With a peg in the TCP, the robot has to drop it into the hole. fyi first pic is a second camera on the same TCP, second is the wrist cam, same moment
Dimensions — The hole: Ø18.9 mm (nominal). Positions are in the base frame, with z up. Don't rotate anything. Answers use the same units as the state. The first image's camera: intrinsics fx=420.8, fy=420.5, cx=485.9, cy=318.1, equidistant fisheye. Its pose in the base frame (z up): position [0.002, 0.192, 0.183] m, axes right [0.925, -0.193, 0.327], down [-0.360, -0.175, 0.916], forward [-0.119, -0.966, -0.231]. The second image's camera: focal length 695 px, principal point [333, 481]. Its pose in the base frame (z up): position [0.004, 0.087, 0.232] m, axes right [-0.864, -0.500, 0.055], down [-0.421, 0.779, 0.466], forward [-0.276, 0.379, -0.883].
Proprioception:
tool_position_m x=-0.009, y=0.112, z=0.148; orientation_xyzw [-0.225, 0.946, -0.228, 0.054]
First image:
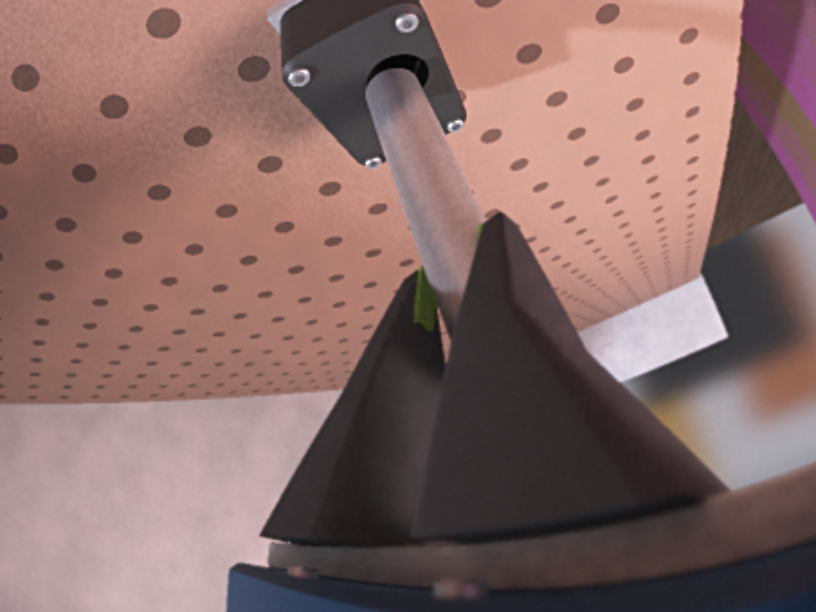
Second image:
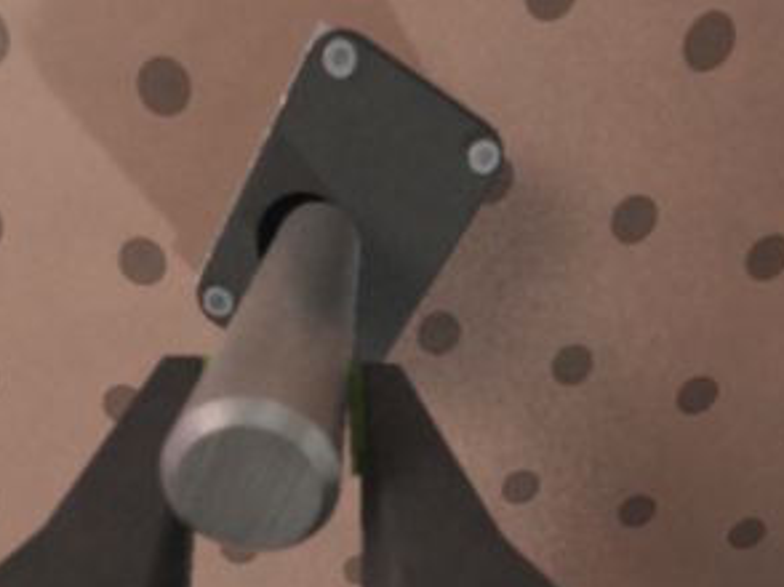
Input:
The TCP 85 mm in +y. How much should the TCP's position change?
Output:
x=0.000, y=0.085, z=0.000
